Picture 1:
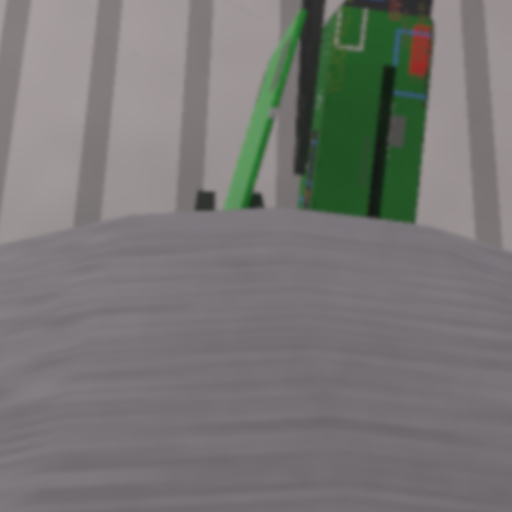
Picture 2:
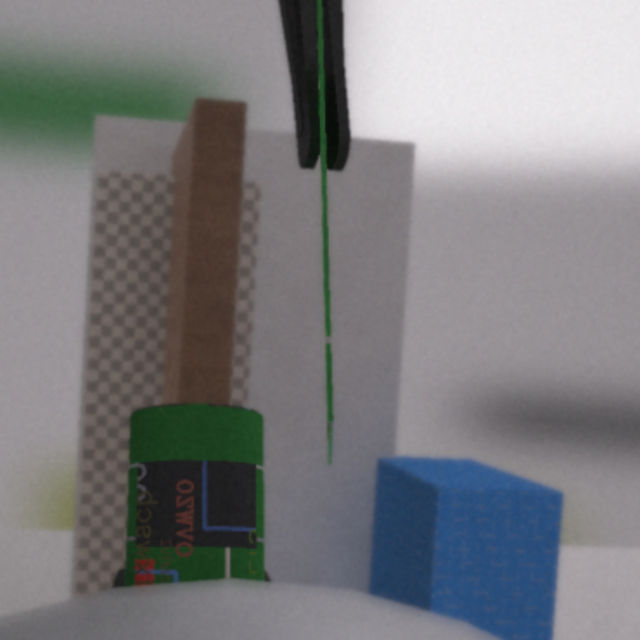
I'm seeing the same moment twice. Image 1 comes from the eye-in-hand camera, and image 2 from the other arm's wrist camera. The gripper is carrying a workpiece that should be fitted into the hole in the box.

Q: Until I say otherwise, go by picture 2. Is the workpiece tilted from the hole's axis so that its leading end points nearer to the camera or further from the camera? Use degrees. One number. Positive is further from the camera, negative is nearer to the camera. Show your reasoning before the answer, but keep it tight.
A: Leading end at (330, 446)
50 mm back along its center line: (324, 209)
If it were straight, that would be at (324, 209)
The difference has a component of 0.0 px nearer to the camera
At about 2.04 px/mm, that's 0.0 / 2.04 = 0.0 mm
Its tail end leans asin(0.0 / 50) = 0° that way
Answer: 0
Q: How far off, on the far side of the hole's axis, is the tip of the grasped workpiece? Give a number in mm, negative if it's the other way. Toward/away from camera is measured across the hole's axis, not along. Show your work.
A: Leading end at (330, 446), hole at (183, 449)
Gap along the axis ≈ 1.3 mm
Pushed straight in, it lands at (330, 453)
Its miss has a component of 3.6 px further from the camera
Scale that way ≈ 0.79 px/mm
Offset = 3.6 / 0.79 = 4.6 mm
Answer: 4.6
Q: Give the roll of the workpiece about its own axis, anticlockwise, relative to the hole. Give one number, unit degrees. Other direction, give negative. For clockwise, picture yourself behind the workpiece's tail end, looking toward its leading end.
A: -9
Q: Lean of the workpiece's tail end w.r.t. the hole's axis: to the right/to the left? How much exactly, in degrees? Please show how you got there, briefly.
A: Leading end at (330, 446)
50 mm back along its center line: (324, 209)
If it were straight, that would be at (324, 209)
The difference has a component of 0.0 px to the left
At about 4.84 px/mm, that's 0.0 / 4.84 = 0.0 mm
Its tail end leans asin(0.0 / 50) = 0° that way
Answer: 0 degrees
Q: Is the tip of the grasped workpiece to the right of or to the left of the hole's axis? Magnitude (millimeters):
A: right, 28.2 mm
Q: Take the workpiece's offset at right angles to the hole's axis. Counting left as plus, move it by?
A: 28.2 mm
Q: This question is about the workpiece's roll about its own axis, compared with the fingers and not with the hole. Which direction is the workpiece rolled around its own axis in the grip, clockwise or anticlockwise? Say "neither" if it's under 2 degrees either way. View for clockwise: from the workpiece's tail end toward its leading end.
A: clockwise
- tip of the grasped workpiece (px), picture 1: (228, 198)
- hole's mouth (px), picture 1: (374, 208)
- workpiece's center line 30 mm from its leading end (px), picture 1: (230, 206)
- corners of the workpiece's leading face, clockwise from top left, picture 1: (265, 69), (269, 71), (189, 335), (184, 333)
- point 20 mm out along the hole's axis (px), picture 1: (390, 214)
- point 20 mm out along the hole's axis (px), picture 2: (185, 348)
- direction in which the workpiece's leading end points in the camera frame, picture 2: [-0.01, 0.97, -0.25]
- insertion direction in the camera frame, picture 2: [-0.01, 0.97, -0.25]
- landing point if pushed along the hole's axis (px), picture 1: (228, 198)
